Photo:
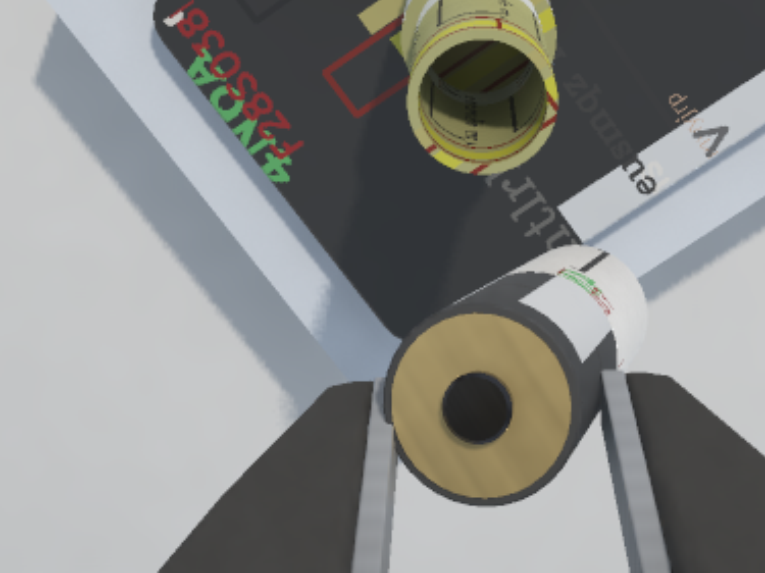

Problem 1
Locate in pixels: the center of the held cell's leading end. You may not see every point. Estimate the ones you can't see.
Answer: (578, 314)

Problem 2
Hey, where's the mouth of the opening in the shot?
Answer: (482, 102)

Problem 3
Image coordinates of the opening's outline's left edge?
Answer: (418, 111)

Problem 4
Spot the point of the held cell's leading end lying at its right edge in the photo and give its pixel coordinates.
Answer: (647, 306)

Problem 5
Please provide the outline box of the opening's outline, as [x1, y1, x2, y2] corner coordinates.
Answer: [417, 39, 547, 164]

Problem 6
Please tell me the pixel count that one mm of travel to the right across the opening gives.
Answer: 8.3

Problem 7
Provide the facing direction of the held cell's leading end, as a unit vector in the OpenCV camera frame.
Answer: [0.20, 0.03, 0.98]

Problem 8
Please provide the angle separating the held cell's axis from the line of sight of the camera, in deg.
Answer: 11°

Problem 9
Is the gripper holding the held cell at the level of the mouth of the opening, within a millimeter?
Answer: No

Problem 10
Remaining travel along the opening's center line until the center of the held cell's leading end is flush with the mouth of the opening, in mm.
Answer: 29.6 mm

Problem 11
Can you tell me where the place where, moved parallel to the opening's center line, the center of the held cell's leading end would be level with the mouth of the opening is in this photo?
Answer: (559, 216)

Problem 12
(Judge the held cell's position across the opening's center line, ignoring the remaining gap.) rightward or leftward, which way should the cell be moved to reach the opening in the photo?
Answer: leftward

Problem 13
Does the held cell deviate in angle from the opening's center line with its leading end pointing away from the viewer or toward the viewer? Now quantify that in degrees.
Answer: Away, 18°

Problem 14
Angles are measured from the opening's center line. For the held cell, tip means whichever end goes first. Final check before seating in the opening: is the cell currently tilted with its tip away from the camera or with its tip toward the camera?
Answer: It is tilted with its tip 18° away from the camera.

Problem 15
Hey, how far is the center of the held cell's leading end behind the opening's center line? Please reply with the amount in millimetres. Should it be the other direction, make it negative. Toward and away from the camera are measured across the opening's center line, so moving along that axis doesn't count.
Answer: 15.6

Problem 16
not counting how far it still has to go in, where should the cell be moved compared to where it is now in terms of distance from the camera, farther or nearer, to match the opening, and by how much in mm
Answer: nearer, 15.6 mm
